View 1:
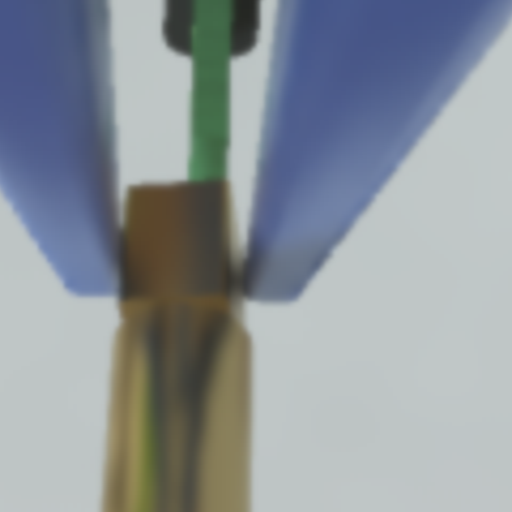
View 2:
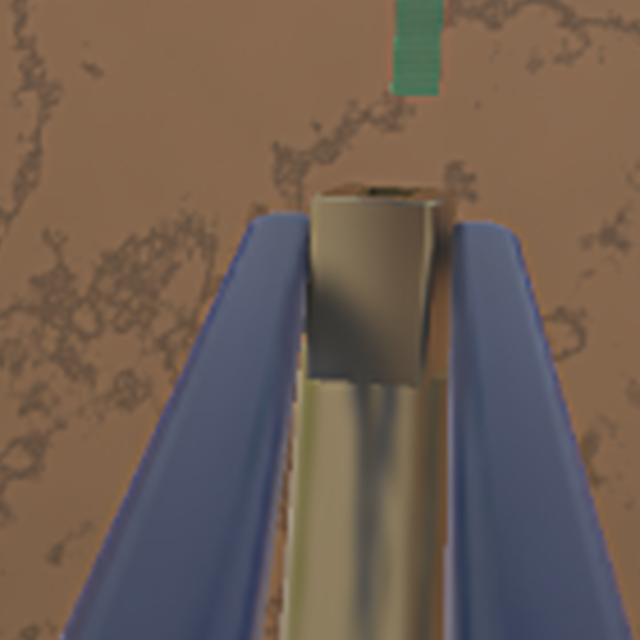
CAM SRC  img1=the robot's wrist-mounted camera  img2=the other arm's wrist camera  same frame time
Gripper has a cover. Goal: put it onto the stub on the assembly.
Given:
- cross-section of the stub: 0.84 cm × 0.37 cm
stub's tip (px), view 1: (208, 165)
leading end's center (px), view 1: (187, 230)
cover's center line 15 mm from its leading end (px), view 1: (182, 366)
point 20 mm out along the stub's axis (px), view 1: (204, 343)
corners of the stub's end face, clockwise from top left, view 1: (189, 135), (230, 137), (226, 194), (187, 193)
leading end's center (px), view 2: (388, 192)
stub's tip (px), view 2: (415, 92)
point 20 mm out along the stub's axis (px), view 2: (402, 359)
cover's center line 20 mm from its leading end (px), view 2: (372, 466)
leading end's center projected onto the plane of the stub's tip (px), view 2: (393, 91)
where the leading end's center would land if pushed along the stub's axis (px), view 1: (189, 165)
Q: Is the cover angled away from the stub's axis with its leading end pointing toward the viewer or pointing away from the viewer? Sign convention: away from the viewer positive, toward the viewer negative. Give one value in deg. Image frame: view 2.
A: 1
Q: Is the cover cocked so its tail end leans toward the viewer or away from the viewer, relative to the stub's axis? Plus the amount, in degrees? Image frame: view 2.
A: 1° toward
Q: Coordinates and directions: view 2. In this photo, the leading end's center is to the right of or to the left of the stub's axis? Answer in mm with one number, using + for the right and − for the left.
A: -2
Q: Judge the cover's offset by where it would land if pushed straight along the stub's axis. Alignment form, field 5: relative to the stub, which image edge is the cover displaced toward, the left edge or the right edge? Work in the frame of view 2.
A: Left edge
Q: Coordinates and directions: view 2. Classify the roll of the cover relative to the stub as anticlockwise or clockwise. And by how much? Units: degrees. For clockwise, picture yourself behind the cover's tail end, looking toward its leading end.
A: 9° anticlockwise
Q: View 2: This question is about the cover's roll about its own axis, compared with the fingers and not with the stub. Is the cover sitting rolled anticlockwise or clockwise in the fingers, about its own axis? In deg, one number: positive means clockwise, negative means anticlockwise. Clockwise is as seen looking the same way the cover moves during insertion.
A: -9
